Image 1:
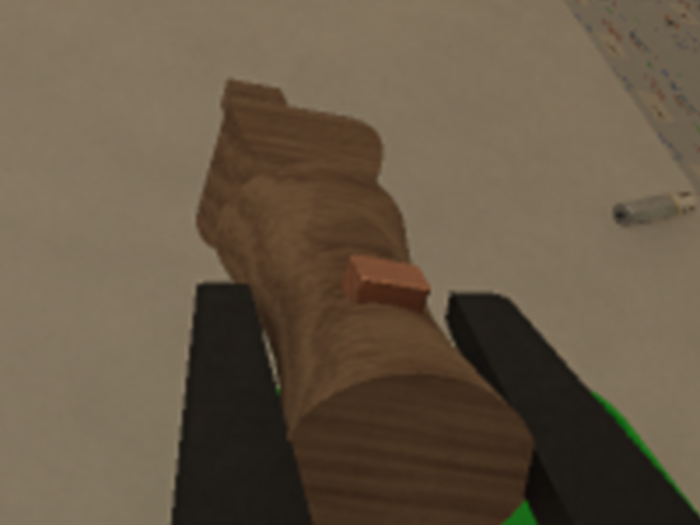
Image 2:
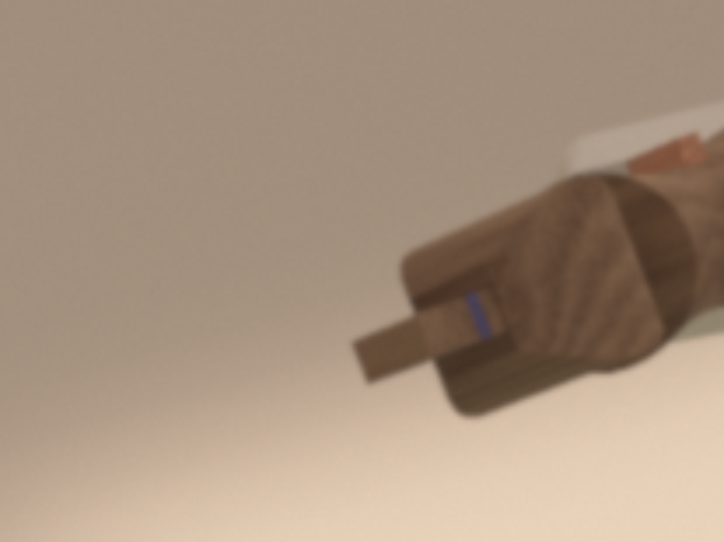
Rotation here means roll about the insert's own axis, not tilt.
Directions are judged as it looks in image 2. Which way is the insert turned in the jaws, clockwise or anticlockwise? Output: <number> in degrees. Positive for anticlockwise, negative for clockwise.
+9
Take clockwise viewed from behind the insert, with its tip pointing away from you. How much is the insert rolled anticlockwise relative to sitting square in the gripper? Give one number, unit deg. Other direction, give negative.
-9
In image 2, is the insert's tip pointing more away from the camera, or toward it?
Toward
